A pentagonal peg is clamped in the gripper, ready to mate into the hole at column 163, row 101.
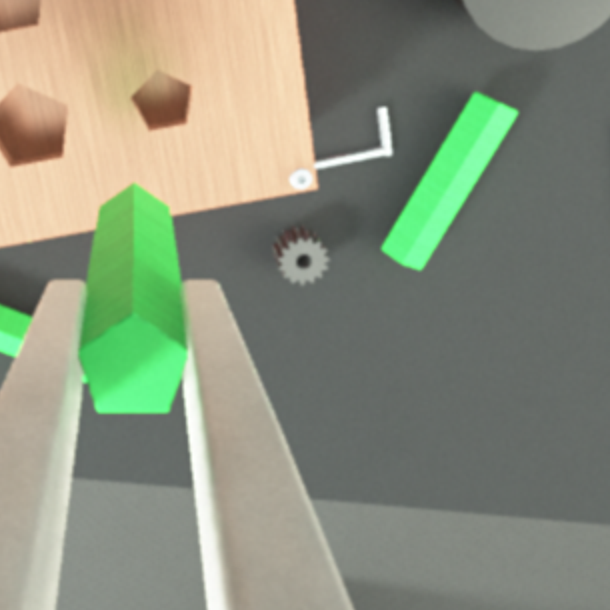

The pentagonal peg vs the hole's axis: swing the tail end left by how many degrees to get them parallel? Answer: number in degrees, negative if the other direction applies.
0
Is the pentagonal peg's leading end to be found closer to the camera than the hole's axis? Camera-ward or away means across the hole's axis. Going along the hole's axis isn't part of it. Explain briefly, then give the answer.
Tip at (134, 216), hole at (163, 101)
Gap along the axis ≈ 60.3 mm
Pushed straight in, it lands at (132, 148)
Its miss has a component of 42.8 px farther from the camera
Scale that way ≈ 2.92 px/mm
Offset = 42.8 / 2.92 = 14.7 mm
So: No
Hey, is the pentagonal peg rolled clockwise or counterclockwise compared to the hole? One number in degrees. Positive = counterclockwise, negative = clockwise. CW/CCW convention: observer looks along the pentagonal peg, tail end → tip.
-11
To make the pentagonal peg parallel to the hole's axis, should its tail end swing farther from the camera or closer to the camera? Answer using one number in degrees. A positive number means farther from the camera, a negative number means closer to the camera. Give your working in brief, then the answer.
If it were straight, the pentagonal peg would be seen about 22° from end-on
It's seen about 18° from end-on
Its tail end leans 22 - 18 = 4° closer to the camera, so its tip points farther from the camera
So: 4
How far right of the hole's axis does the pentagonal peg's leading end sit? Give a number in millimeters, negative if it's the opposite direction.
-11.9
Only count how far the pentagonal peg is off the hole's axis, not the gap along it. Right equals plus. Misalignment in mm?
-11.9 mm
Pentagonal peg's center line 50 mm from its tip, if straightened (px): (137, 315)
